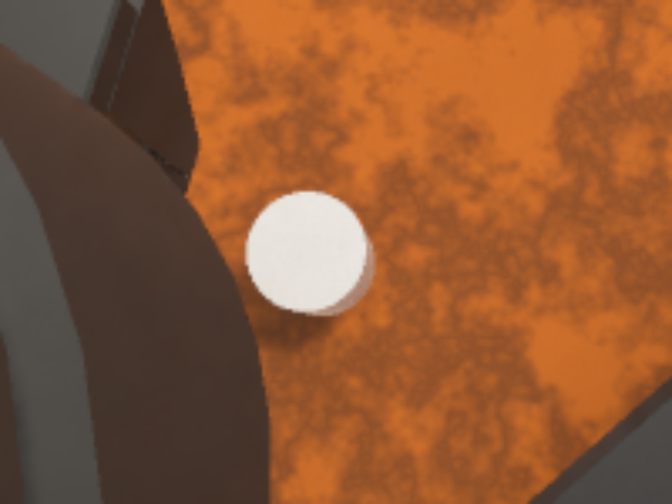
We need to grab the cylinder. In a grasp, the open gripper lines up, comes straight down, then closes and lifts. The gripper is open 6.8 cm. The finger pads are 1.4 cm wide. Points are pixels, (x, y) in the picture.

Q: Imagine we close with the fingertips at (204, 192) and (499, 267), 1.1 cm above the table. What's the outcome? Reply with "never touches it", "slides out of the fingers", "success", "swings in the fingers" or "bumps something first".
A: success
